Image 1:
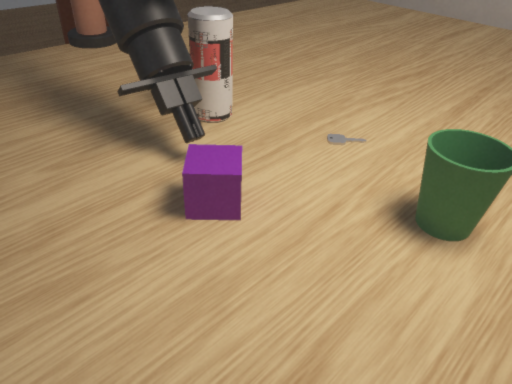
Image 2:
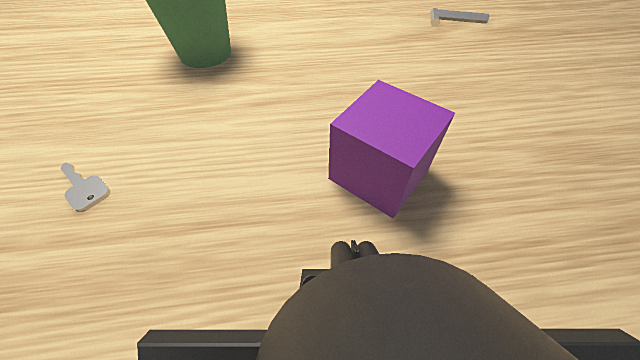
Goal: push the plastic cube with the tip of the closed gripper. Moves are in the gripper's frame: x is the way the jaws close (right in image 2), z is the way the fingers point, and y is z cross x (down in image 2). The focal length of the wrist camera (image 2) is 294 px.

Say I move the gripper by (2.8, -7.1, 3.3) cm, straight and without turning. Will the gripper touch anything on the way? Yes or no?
Yes

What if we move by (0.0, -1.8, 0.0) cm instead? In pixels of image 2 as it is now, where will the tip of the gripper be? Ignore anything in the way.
(353, 222)

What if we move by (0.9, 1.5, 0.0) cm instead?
(372, 290)

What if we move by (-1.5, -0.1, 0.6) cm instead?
(322, 254)
